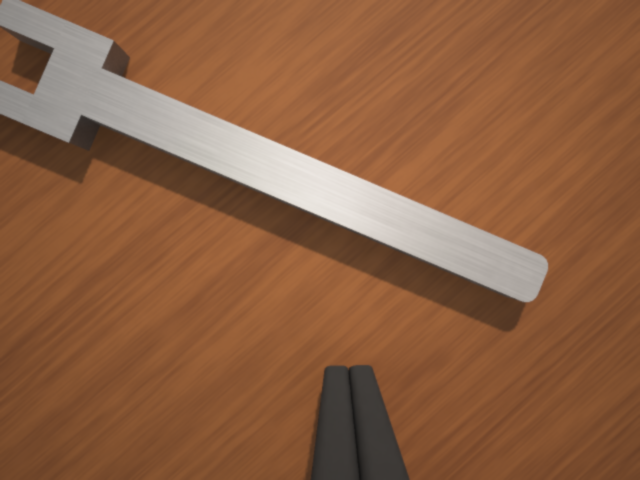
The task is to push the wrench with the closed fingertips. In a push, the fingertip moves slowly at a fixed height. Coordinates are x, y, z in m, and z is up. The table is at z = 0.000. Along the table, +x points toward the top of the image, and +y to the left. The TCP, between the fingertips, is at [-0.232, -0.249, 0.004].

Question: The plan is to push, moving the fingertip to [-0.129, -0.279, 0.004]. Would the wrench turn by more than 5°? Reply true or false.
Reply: true

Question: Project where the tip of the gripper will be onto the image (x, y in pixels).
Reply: [437, 63]

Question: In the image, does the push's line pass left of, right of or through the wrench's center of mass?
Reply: Right of it
